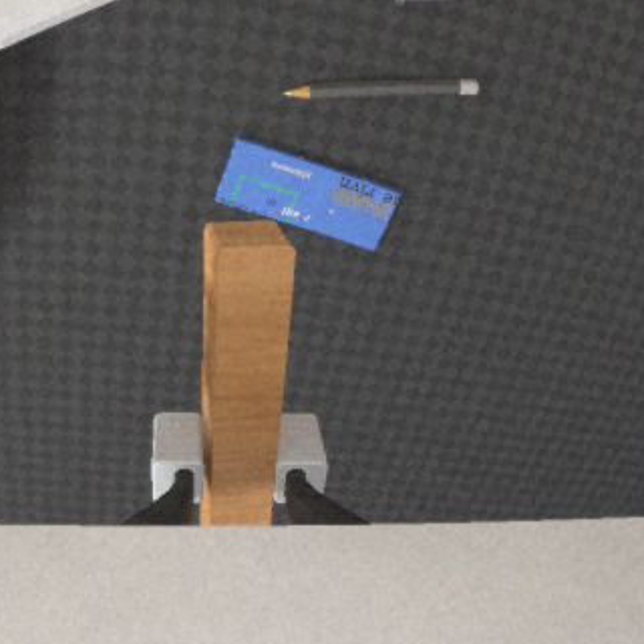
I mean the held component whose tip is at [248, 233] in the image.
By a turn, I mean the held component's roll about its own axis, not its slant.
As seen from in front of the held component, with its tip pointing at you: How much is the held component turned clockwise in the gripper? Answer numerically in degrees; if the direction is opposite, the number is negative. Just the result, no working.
-8

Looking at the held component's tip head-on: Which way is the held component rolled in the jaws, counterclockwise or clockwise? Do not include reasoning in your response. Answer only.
counterclockwise

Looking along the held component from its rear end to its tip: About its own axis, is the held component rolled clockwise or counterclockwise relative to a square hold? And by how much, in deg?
8° clockwise
